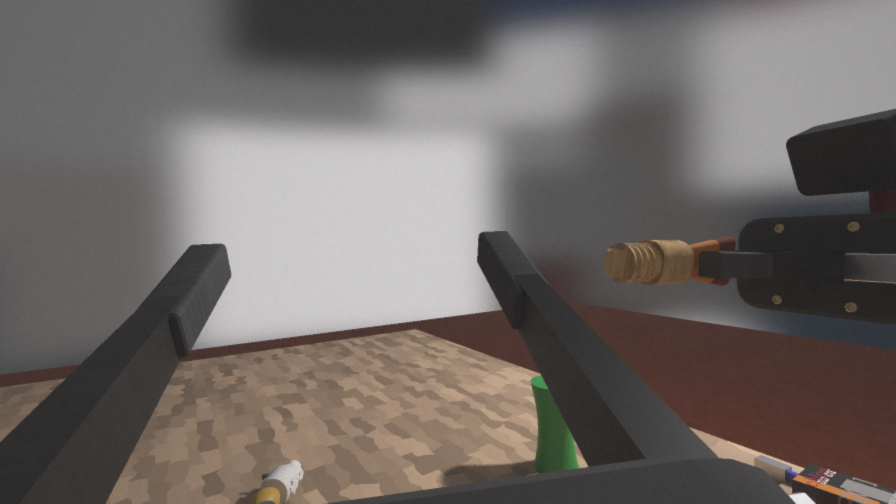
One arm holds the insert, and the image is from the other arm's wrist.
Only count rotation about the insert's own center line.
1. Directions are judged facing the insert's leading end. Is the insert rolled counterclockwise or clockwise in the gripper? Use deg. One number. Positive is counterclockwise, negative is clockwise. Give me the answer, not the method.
-9
